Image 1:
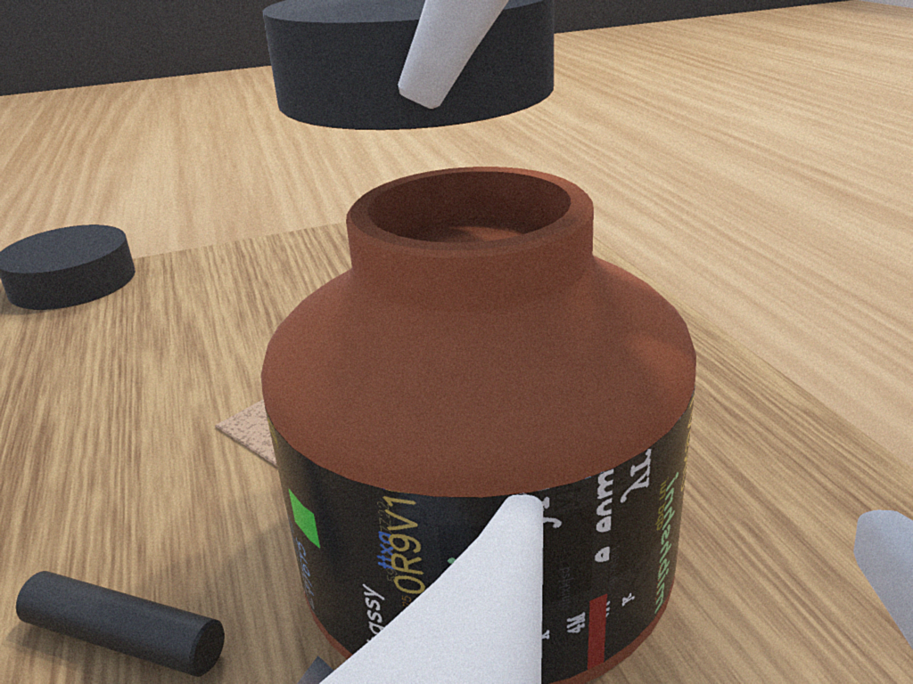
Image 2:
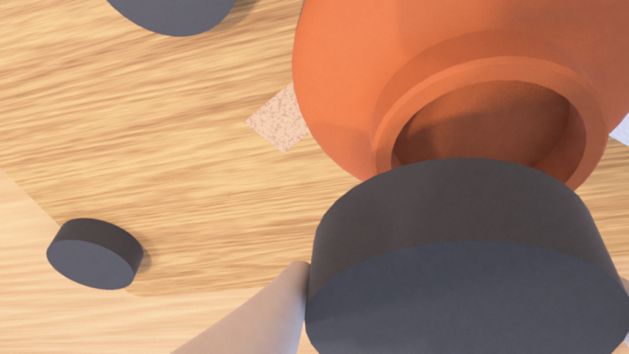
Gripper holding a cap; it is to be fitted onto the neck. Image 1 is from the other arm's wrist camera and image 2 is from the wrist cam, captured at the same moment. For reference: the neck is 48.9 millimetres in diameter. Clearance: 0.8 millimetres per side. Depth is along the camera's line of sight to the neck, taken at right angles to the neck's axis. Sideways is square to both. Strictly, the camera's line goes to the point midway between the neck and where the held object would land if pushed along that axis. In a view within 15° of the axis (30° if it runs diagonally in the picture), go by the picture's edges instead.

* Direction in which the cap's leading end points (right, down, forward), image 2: [0.09, -0.70, 0.71]
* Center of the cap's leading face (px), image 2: [445, 255]
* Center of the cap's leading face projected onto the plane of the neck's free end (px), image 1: [424, 191]
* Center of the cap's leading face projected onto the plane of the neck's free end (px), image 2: [435, 185]

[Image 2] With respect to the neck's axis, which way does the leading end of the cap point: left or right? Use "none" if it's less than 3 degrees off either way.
none

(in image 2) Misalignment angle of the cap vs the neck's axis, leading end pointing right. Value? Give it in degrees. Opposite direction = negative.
0
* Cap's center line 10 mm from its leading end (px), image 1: [412, 39]

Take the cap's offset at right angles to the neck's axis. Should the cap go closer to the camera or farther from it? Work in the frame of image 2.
Closer
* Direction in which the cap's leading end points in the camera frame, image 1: [0.06, 0.87, 0.49]
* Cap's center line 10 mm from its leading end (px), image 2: [451, 299]

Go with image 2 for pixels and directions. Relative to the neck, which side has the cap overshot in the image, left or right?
Left

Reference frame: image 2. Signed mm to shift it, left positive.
-11.3 mm

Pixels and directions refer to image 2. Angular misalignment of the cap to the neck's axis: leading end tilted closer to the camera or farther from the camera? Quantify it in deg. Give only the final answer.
0 degrees
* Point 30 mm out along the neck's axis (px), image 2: [515, 277]
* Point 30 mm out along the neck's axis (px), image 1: [460, 44]
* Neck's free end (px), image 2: [483, 159]
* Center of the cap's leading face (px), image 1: [416, 93]
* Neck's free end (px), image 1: [468, 203]

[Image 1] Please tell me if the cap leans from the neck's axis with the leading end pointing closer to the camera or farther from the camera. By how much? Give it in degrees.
0 degrees

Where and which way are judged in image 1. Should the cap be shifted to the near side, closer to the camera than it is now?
Yes

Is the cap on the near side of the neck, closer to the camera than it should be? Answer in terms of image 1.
No
